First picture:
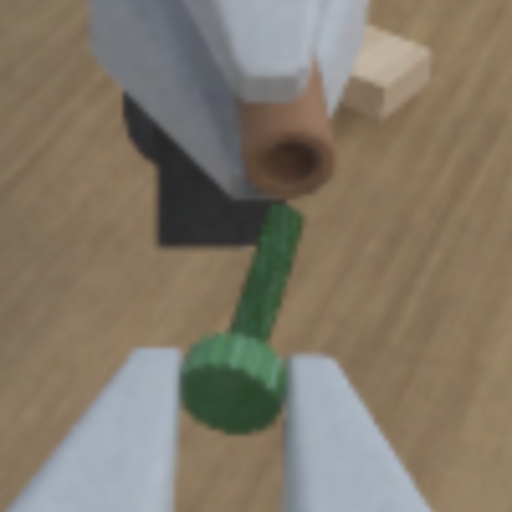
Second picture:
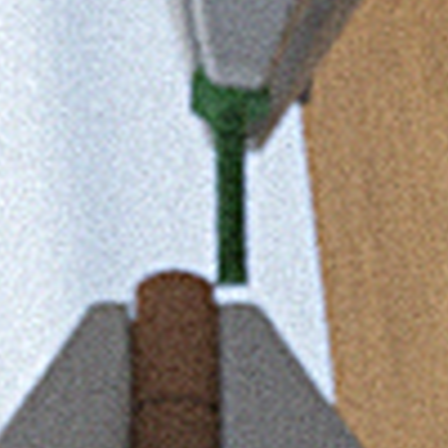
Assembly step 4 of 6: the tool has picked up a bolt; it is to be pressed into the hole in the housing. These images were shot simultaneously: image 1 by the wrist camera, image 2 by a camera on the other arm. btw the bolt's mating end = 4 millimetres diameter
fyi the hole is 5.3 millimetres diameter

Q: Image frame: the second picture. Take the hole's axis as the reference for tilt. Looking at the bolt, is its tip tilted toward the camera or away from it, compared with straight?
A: away
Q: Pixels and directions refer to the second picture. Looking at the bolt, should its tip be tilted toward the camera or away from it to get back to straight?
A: toward
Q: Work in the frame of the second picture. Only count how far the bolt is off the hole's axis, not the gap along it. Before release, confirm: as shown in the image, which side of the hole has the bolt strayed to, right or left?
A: Right
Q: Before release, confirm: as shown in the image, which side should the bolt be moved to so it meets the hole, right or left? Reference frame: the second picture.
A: Left
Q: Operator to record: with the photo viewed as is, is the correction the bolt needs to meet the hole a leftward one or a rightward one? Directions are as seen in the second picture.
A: Leftward
